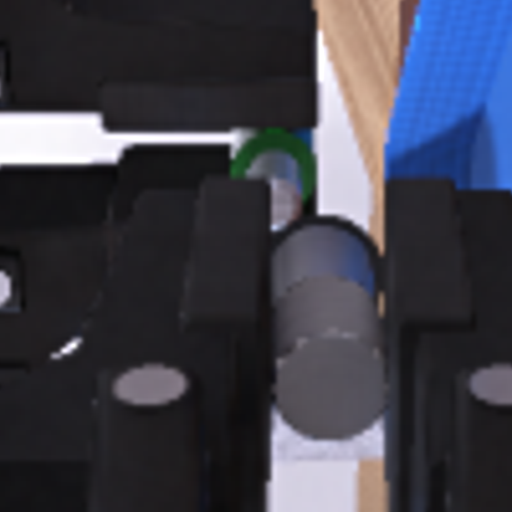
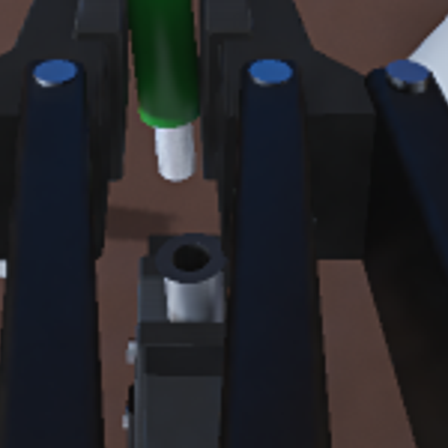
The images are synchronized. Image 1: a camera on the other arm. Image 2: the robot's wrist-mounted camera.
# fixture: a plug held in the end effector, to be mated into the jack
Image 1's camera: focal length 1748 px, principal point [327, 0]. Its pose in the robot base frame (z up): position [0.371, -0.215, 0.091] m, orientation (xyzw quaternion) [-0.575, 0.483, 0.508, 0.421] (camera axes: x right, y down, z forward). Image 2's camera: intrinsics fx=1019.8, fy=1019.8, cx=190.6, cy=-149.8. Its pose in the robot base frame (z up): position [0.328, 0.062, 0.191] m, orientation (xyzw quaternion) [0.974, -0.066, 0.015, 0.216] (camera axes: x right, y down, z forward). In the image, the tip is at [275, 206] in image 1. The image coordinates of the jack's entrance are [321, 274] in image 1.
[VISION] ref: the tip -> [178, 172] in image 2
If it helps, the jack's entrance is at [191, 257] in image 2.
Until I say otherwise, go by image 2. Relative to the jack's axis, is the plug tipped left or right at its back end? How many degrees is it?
0°
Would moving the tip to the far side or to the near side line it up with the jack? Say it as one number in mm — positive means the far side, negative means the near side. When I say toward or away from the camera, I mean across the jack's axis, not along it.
4.0
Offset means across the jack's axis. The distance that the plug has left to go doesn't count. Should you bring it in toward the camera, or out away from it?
Out away from it
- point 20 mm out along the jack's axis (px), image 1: [314, 201]
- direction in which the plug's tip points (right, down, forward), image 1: [0.04, 0.21, -0.98]
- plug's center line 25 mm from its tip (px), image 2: [161, 25]
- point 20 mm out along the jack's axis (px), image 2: [179, 152]
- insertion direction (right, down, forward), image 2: [0.09, 0.94, 0.34]
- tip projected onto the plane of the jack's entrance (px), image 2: [190, 276]
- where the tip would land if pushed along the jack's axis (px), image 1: [276, 277]
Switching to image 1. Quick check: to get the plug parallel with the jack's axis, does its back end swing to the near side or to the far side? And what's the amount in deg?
0°
